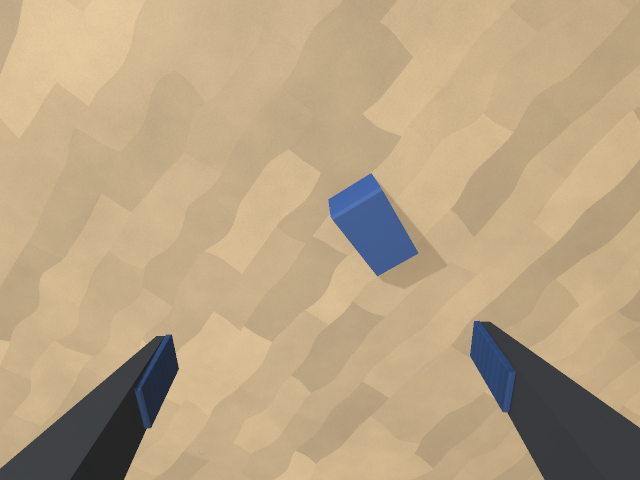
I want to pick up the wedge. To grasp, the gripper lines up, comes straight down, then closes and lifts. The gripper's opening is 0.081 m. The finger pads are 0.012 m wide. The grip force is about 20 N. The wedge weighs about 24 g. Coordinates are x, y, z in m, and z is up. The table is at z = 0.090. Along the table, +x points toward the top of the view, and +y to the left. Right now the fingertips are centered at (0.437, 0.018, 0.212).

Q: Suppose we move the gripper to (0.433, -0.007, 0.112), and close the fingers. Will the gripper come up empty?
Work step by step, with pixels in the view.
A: Open fingertips: (289, 236) and (447, 229)
Their height above the table: 0.022 m
Way in: clear.
The fingers overlap it by 0.006 m from their tips.
They meet a corner or a slope.
That's too steep for friction to hold.
Answer: Yes

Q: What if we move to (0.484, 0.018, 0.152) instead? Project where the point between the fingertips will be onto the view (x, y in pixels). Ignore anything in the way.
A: (319, 141)

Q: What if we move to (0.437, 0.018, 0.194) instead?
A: (322, 310)
